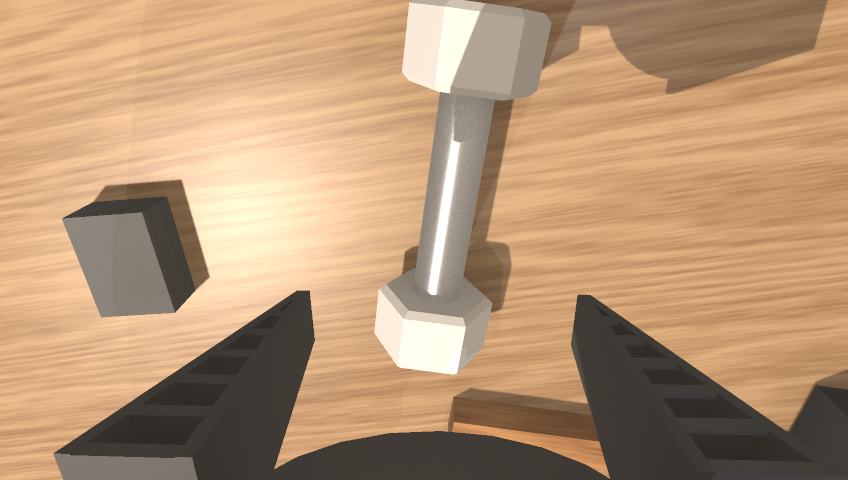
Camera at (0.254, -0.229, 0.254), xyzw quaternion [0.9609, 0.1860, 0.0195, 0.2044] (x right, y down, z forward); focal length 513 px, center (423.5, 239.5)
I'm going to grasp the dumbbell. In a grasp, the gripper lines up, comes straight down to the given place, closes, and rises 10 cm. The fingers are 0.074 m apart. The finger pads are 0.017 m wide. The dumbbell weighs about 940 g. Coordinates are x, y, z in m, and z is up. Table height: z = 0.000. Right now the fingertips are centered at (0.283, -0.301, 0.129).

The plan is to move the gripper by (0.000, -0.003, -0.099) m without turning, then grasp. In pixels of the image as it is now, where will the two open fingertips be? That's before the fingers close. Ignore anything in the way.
(360, 205) and (521, 207)

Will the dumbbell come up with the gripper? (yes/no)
no
